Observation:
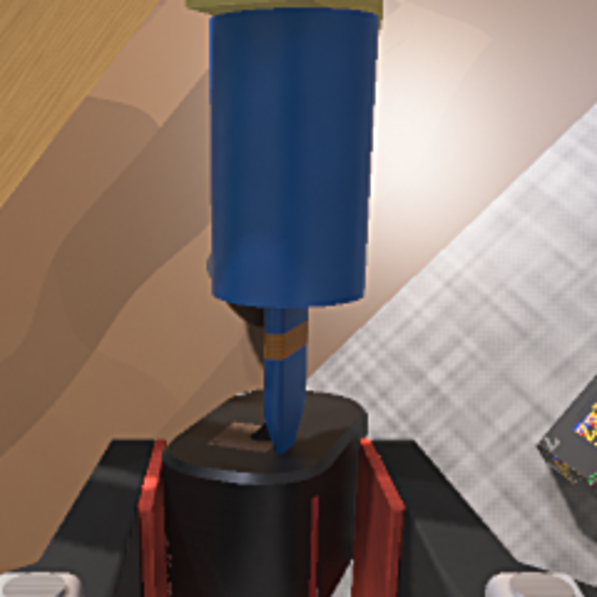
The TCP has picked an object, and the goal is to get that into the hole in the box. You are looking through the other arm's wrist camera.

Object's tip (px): [284, 447]
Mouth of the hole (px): [275, 427]
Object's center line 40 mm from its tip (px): [292, 64]
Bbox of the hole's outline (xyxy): [250, 414, 298, 441]
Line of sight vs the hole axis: 70°

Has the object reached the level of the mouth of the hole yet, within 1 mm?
Yes
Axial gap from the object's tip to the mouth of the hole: 0.2 mm

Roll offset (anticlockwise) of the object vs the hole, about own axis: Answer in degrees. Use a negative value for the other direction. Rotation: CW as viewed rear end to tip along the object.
-2

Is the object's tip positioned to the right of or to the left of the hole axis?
Right

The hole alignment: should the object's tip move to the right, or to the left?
Left

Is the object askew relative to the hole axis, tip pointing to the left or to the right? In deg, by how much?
0°

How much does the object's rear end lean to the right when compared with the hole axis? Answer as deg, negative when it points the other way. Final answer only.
0

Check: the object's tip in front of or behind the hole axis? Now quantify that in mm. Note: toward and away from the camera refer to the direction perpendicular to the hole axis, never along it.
In front, 7.3 mm

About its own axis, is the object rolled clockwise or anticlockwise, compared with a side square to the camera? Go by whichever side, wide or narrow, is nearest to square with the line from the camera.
Clockwise
